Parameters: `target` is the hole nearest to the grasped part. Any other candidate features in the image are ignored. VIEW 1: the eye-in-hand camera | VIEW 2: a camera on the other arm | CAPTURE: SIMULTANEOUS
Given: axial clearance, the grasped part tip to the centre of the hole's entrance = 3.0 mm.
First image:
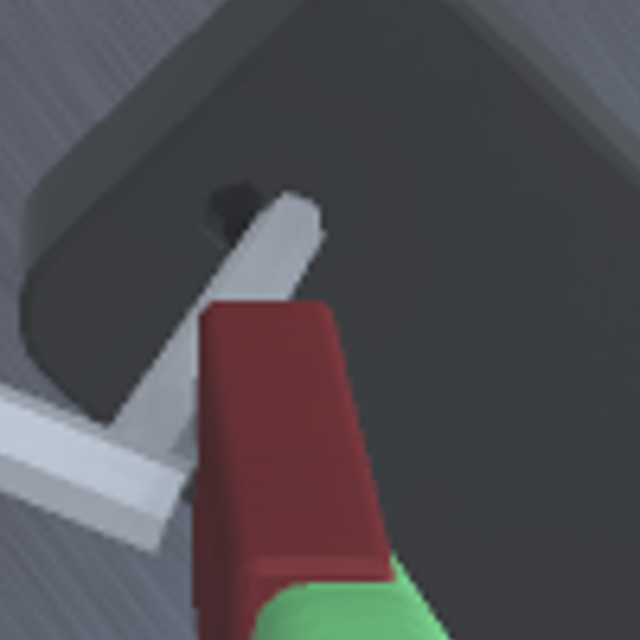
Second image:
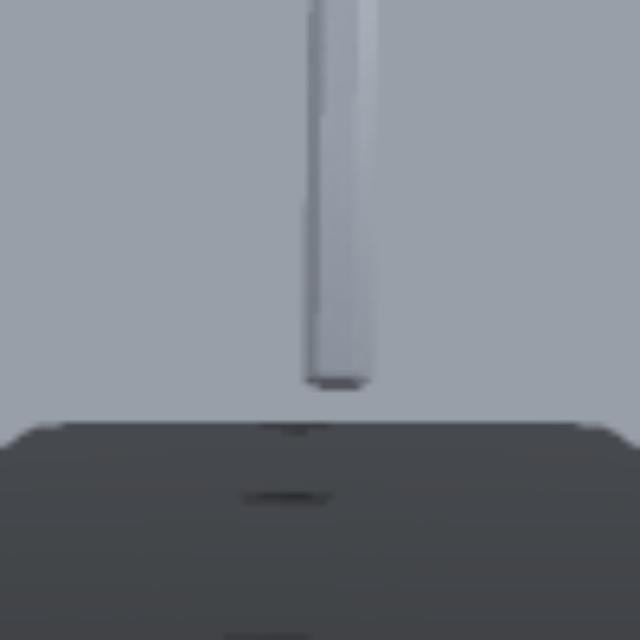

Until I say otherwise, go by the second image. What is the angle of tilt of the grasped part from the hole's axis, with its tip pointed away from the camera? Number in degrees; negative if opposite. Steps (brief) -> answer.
If it were straight, the grasped part would be seen about 87° from end-on
It's seen about 103° from end-on
Its rear end leans 103 - 87 = 16° farther from the camera, so its tip points closer to the camera
=> -16
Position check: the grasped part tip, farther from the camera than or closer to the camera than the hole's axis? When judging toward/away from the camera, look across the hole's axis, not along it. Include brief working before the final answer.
The second image: tip at [337, 384], hole at [294, 428]
The first image: tip at [291, 224], hole at [237, 216]
Let g be the gap along the axis, d the offset away from the second image's camera, and s the offset to the right in the second image
s ≈ 2.8 mm
In the second image it looks 2.9 mm out along the axis: 1.0 g + 0.06 d = 2.9
In the first image it looks 1.2 mm out along the axis: 0.36 g - 0.77 d - 0.53 s = 1.2
Solving: g = 3.0 mm, d = -2.1 mm
=> Closer
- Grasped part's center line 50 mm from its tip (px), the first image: [198, 373]
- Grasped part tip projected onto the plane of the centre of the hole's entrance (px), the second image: [337, 430]
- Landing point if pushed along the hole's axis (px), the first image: [288, 209]
